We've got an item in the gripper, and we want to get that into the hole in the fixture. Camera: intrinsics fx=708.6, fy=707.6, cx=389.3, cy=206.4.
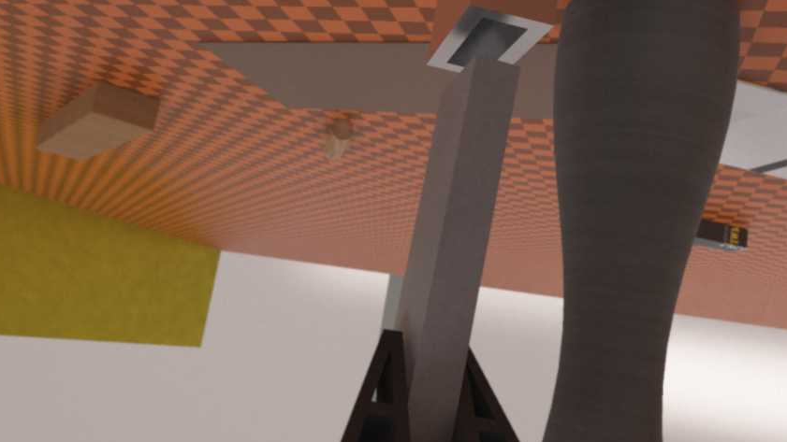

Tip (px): (478, 80)
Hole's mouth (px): (484, 47)
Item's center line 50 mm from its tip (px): (421, 371)
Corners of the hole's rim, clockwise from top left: (482, 17), (528, 28), (485, 72), (446, 62)
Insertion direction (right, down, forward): [0.16, -0.97, 0.18]
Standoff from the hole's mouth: 6.1 mm
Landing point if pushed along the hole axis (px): (483, 47)
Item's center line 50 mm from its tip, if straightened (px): (433, 373)
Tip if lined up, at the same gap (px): (479, 80)
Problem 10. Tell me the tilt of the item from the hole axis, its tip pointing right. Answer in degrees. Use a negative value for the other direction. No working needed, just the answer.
+2
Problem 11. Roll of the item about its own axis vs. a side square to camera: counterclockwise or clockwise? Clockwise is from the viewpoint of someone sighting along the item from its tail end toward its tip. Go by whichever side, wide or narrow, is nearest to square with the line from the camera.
Clockwise
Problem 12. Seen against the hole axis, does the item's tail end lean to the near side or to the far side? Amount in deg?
Far side, 1°
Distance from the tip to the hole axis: 0.1 mm
